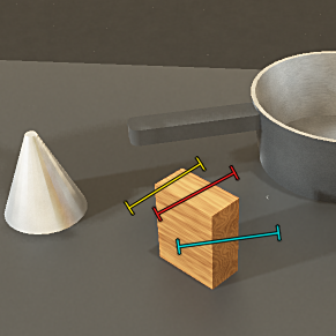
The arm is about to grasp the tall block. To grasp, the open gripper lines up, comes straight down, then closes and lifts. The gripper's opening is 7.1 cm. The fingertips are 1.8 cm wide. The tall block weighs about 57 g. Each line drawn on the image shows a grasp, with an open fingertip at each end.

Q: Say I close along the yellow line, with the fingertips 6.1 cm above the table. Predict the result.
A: It's held firmly, and lifts cleanly.
